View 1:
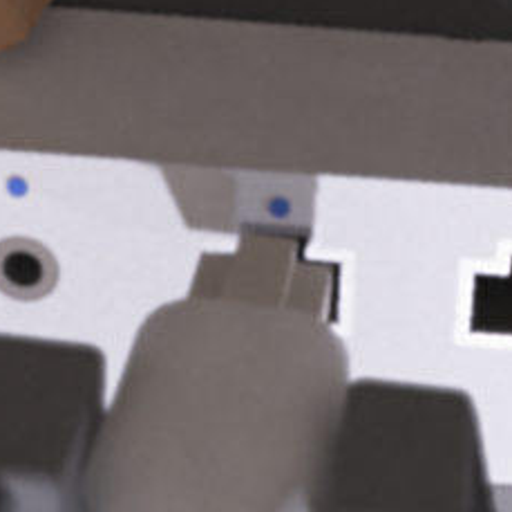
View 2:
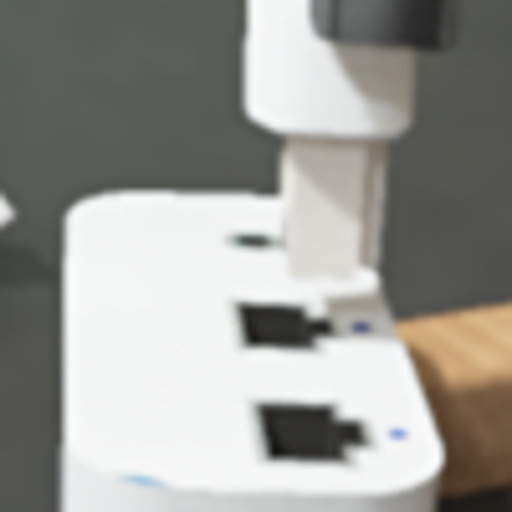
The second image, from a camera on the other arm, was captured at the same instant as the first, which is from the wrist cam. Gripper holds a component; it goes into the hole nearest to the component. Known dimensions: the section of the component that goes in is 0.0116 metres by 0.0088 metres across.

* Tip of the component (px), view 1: (264, 289)
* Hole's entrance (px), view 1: (278, 288)
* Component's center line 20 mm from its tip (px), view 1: (233, 410)
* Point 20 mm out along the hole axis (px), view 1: (250, 402)
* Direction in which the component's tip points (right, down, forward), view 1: [0.02, -0.50, 0.86]
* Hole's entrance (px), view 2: (275, 326)
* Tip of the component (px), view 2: (317, 258)
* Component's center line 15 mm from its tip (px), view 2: (327, 110)
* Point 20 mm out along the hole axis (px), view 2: (287, 130)
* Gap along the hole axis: 7.0 mm
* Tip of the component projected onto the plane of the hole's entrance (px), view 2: (312, 325)
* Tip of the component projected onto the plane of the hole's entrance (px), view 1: (273, 252)

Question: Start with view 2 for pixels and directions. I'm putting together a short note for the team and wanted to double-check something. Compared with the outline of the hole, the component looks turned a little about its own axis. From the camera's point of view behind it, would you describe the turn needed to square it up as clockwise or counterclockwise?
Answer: Counterclockwise

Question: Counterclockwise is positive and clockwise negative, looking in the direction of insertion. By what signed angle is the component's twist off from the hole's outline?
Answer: -3.1°

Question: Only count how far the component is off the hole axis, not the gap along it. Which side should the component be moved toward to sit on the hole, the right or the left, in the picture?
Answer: left

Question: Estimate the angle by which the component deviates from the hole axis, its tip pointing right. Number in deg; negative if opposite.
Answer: 0.0

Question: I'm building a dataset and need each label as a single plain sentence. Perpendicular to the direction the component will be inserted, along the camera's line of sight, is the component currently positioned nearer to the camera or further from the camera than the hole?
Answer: It is positioned further from the camera.

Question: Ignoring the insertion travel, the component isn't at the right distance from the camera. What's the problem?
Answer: It's too far from the camera.

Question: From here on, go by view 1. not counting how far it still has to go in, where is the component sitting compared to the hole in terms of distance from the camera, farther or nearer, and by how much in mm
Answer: nearer, 3.5 mm
